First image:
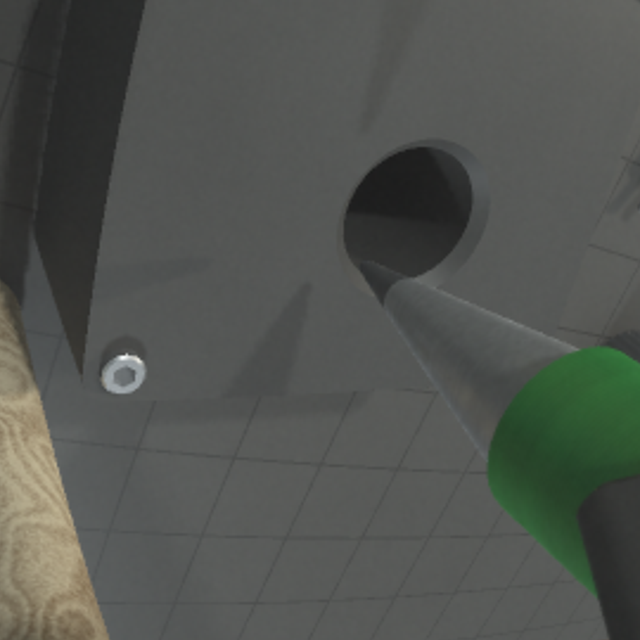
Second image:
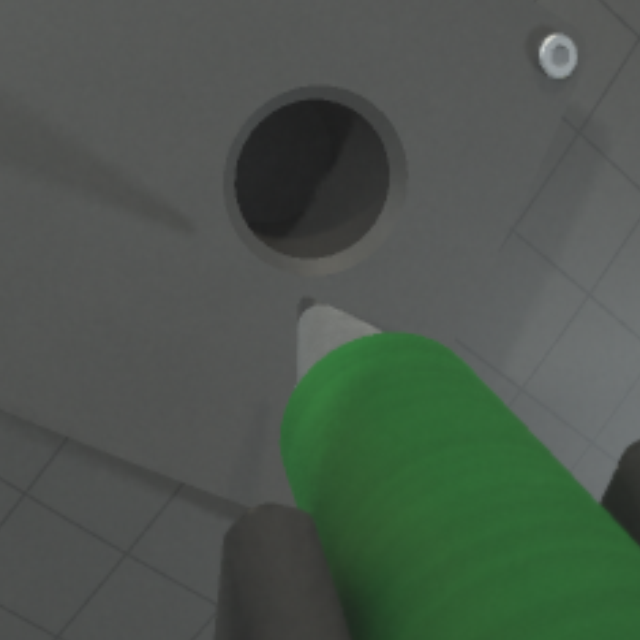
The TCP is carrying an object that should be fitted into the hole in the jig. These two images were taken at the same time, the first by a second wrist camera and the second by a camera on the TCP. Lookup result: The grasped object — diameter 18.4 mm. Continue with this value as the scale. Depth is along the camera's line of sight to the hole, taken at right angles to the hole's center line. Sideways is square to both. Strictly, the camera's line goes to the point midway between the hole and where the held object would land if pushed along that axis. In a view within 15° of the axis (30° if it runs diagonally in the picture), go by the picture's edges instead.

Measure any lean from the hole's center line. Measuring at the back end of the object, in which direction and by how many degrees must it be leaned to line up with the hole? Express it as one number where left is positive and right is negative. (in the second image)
-6°
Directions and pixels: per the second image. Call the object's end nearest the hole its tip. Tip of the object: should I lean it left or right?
Left.
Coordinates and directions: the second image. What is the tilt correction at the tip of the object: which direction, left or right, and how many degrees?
Left, 6°
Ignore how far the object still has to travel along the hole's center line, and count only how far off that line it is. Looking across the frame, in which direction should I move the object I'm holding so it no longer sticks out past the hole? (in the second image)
To the right.
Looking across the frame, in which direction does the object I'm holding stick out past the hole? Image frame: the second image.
To the left.
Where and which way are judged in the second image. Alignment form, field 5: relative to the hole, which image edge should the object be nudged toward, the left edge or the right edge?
Right edge
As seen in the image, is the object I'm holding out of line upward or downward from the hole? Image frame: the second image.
downward
